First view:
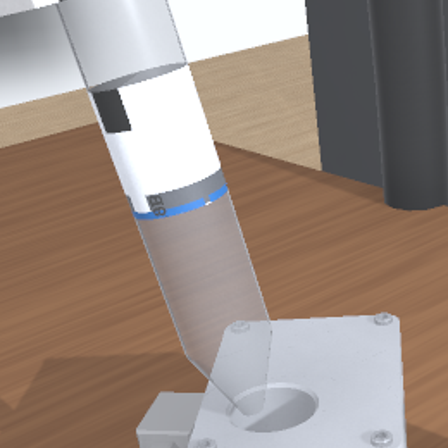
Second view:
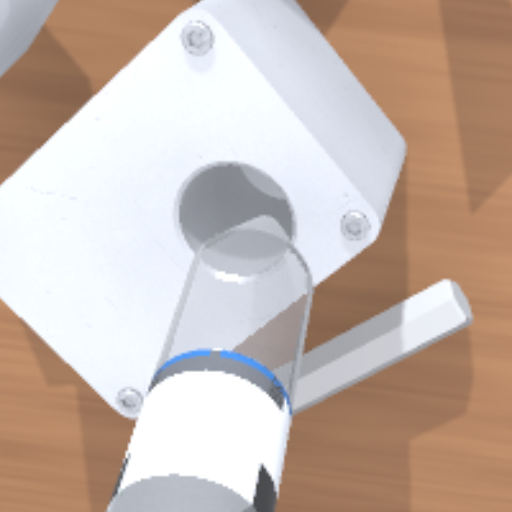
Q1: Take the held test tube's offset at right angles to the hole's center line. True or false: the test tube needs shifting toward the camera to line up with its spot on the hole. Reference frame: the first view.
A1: False
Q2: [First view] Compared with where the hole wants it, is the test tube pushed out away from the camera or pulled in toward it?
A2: Pulled in
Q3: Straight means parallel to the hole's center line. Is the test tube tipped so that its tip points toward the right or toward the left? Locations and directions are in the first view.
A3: Its tip points toward the right.
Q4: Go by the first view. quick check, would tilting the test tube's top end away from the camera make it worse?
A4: yes
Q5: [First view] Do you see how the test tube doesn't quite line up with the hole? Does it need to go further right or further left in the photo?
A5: It needs to go further right.
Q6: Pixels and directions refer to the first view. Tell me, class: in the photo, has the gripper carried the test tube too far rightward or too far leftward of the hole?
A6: It has carried it too far leftward.
